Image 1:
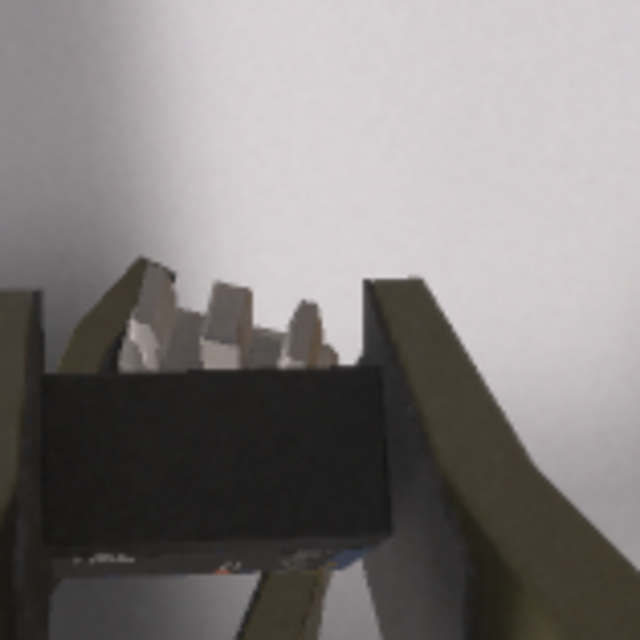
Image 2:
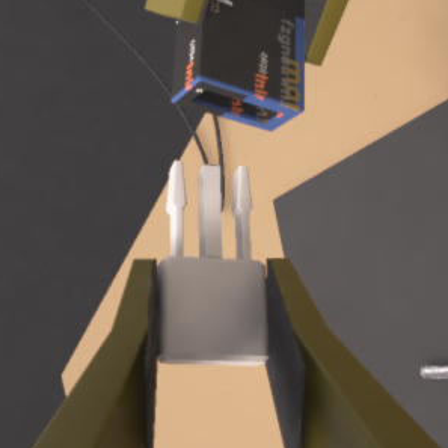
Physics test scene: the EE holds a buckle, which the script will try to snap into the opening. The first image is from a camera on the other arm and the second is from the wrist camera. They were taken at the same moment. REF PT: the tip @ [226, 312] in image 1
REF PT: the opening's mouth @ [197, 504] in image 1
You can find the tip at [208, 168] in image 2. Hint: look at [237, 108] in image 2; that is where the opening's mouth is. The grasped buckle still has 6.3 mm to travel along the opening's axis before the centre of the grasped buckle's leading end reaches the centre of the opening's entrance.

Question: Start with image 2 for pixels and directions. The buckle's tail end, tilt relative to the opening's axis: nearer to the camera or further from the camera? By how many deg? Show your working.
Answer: If it were straight, the buckle would be seen about 68° from end-on
It's seen about 68° from end-on
Its tail end leans 68 - 68 = 0°
Final answer: 0°
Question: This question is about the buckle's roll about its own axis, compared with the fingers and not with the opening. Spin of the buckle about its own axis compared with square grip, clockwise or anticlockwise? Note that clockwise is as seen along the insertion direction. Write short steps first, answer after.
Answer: Across its tip, its midline runs from [172, 165] to [244, 170]
Square in the fingers, that would run from [171, 168] to [245, 168]
So it's rolled about 11° clockwise
Final answer: clockwise
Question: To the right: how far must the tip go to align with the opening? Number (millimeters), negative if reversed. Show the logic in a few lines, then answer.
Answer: Tip at [208, 168], opening at [237, 108]
Gap along the axis ≈ 6.3 mm
Pushed straight in, it lands at [210, 142]
Its miss has a component of 26.2 px to the left
Scale that way ≈ 4.71 px/mm
Offset = 26.2 / 4.71 = 5.6 mm
Final answer: +5.6
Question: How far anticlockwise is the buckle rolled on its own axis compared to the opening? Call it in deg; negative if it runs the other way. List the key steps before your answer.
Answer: Across its tip, its midline runs from [172, 165] to [244, 170]
Matched to the opening, that would run from [175, 161] to [240, 174]
So it's rolled about 16° anticlockwise
Final answer: +16
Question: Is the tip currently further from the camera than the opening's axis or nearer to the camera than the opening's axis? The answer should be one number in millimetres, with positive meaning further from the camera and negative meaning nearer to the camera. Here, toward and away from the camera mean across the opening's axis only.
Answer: +17.2
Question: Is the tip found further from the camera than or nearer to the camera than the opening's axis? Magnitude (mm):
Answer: further, 17.2 mm
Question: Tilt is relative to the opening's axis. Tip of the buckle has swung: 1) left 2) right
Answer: 1
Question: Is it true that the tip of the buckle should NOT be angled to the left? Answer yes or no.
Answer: yes
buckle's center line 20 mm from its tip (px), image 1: [228, 357]
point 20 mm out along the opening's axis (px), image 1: [189, 526]
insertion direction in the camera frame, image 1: [0.01, -0.33, -0.94]
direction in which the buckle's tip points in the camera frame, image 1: [-0.05, -0.35, -0.93]
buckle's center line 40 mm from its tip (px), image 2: [212, 354]
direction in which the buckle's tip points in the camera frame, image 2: [0.00, -0.92, 0.39]
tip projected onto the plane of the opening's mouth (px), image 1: [229, 298]
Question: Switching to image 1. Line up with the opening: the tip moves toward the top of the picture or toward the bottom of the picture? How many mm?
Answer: down, 17.8 mm
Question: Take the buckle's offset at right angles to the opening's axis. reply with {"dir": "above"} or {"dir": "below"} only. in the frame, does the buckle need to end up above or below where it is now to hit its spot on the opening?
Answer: {"dir": "below"}
